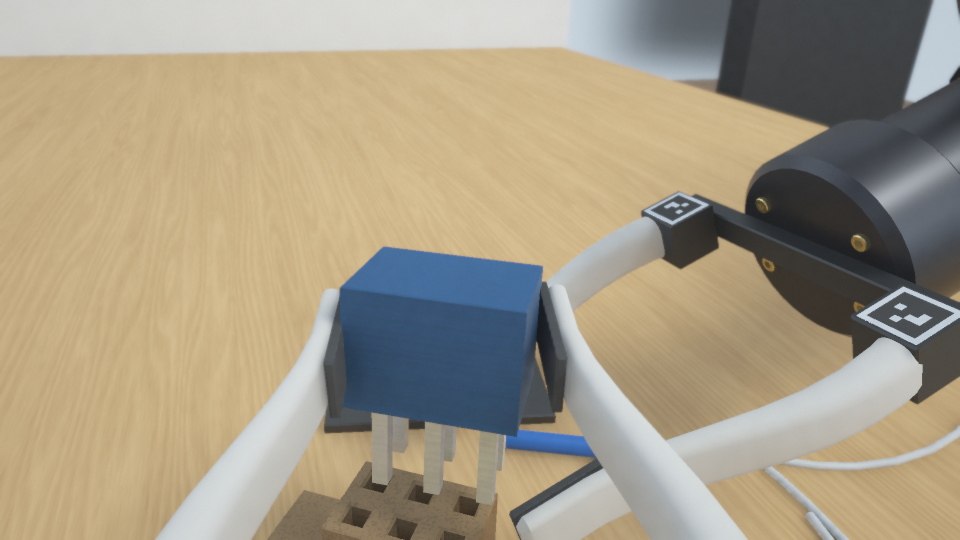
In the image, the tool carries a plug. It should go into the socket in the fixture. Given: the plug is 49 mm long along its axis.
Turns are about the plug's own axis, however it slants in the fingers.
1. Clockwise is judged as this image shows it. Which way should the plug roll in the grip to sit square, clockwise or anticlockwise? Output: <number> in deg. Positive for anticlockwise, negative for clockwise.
15.0
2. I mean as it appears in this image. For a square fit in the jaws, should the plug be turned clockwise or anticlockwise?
anticlockwise
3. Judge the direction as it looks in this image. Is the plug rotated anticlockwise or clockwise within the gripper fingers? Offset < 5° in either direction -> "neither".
clockwise
